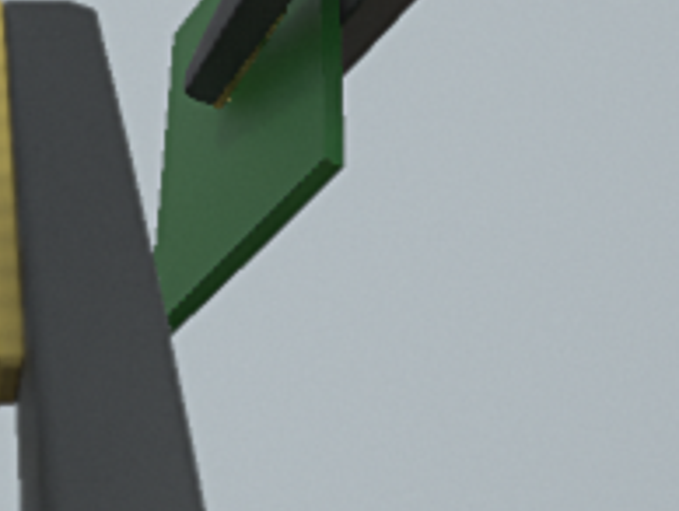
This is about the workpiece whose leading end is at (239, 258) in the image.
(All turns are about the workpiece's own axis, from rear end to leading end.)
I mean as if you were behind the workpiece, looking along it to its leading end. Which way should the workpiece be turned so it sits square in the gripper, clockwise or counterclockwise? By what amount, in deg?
clockwise, 6 degrees

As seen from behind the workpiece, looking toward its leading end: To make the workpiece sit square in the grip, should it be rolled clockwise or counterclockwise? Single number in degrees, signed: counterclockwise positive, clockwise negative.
-6

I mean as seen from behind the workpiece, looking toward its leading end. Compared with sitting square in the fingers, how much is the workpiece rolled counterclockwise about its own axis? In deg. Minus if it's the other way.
6

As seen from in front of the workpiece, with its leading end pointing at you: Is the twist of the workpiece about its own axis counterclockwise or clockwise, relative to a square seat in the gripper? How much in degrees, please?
clockwise, 6 degrees
